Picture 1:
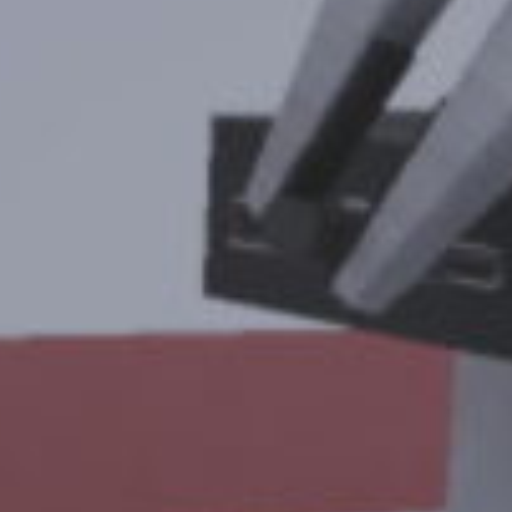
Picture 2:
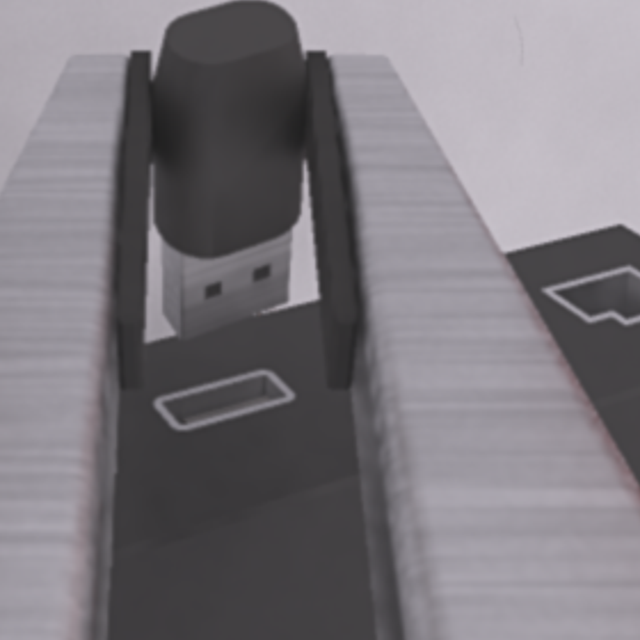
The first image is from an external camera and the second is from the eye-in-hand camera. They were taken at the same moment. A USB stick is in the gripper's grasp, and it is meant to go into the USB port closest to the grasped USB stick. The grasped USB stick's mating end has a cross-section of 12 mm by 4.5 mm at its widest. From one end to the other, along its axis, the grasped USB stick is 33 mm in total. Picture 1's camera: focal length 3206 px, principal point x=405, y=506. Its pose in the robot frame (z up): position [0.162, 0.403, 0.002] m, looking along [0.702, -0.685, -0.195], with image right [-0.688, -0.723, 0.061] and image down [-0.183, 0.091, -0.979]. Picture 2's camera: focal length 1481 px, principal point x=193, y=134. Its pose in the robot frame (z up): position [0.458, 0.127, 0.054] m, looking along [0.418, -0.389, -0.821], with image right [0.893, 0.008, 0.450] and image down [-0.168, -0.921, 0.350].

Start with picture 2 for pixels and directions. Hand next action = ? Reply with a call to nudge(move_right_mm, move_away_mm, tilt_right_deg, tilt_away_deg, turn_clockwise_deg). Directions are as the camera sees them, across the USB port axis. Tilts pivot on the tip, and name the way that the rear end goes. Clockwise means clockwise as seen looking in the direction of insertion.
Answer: nudge(0.0, 0.1, 0, 16, 0)
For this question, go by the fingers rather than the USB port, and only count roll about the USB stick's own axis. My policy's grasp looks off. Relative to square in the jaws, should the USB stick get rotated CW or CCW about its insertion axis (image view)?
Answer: CW
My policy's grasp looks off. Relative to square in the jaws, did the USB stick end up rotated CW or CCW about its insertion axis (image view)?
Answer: CCW
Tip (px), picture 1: x=420, y=265
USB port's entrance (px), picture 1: x=468, y=263
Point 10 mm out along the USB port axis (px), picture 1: x=423, y=266
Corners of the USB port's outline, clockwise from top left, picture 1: x=442, y=243, x=497, y=253, x=495, y=284, x=440, y=273
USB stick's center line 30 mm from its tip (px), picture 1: x=301, y=229
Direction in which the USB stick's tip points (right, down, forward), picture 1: [0.59, 0.12, 0.80]
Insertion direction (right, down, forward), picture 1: [0.72, -0.09, 0.68]
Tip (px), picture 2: x=225, y=308
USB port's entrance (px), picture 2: x=224, y=399
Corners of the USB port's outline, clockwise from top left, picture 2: x=159, y=402, x=265, y=374, x=288, y=396, x=180, y=426
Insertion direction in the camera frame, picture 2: [-0.01, 0.92, 0.39]
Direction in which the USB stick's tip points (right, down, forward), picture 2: [0.00, 0.78, 0.62]
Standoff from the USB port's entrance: 10.7 mm
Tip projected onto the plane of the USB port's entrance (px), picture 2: x=224, y=400
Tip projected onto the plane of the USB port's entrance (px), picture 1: x=469, y=263
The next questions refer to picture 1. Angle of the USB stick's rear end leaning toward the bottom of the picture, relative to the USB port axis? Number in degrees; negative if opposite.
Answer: -12
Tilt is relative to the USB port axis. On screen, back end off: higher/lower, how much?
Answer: Higher, 12°
